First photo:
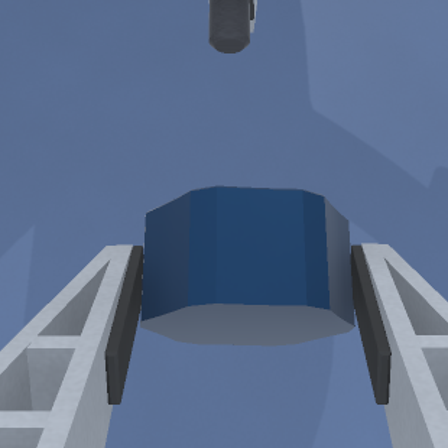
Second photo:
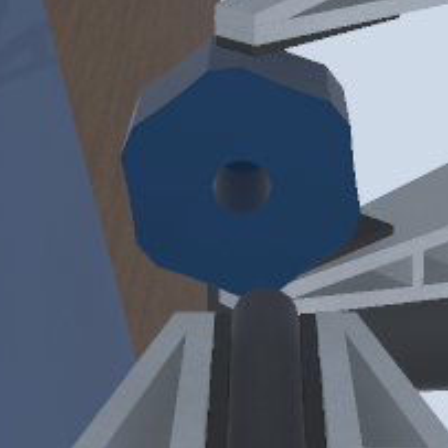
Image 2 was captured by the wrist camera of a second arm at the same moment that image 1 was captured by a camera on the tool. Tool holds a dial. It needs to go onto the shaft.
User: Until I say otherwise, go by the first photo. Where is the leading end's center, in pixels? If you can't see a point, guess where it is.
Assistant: (246, 219)

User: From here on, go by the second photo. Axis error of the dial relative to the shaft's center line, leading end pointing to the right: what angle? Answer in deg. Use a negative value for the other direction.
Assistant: 0.0

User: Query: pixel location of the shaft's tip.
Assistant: (265, 313)

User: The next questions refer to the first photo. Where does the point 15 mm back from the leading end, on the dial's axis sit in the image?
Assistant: (247, 319)

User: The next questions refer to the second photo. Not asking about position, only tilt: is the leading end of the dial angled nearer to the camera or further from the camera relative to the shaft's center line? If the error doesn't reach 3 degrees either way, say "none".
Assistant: none

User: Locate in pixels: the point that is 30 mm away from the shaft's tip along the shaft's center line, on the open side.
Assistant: (264, 201)

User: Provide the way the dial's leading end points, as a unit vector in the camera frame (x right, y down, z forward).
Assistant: [-0.01, 0.33, -0.95]

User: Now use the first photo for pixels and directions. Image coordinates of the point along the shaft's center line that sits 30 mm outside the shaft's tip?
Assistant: (229, 223)

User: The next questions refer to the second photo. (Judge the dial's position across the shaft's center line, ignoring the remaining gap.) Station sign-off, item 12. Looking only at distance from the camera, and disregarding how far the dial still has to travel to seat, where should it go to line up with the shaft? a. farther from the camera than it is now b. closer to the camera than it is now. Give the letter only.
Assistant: a

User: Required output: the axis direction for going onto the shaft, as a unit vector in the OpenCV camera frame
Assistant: [-0.01, 0.33, -0.95]

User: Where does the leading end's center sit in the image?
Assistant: (241, 187)

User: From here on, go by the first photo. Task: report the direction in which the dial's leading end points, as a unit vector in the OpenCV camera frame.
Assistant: [0.00, -0.90, 0.44]

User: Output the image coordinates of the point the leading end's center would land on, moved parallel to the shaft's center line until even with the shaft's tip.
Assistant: (245, 54)

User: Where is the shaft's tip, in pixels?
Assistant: (229, 46)

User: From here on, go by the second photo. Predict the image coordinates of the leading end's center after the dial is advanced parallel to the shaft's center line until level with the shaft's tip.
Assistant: (237, 290)

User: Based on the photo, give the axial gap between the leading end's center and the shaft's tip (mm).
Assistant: 28.5 mm
